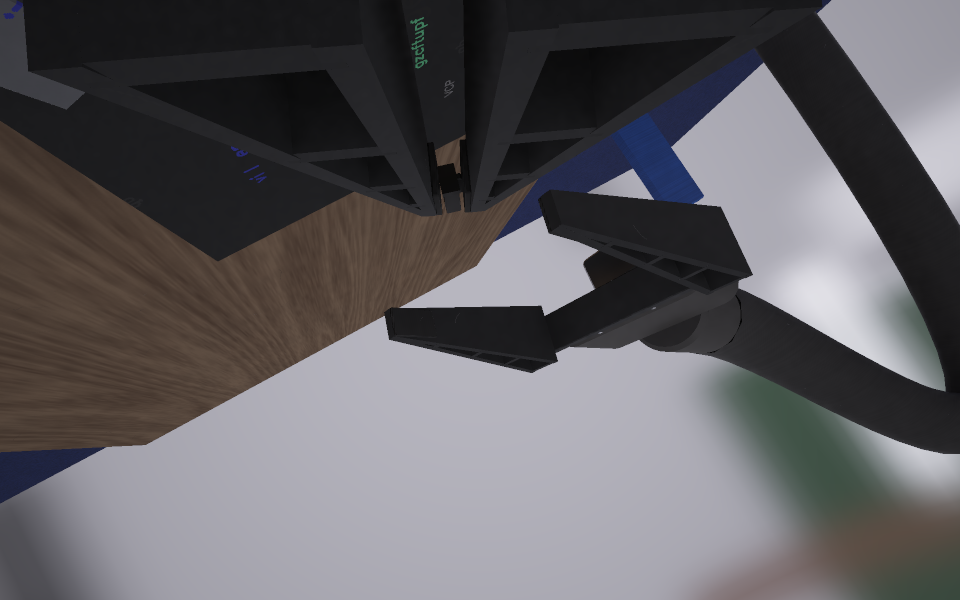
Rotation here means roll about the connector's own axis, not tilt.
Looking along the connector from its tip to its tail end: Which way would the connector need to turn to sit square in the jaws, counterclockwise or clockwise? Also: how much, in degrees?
counterclockwise, 7°

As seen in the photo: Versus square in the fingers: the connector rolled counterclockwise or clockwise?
counterclockwise

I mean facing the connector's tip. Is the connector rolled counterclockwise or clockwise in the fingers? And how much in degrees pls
clockwise, 7°
